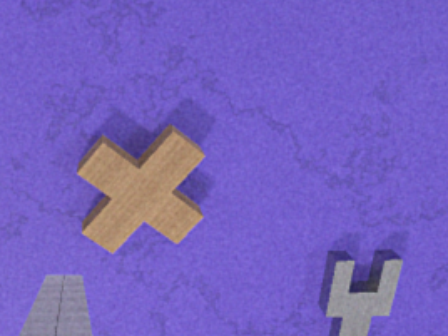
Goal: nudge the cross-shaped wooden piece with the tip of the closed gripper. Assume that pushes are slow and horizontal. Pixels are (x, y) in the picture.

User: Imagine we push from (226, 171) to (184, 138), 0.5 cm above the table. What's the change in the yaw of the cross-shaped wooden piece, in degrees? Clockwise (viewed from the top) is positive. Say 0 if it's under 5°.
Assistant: -20
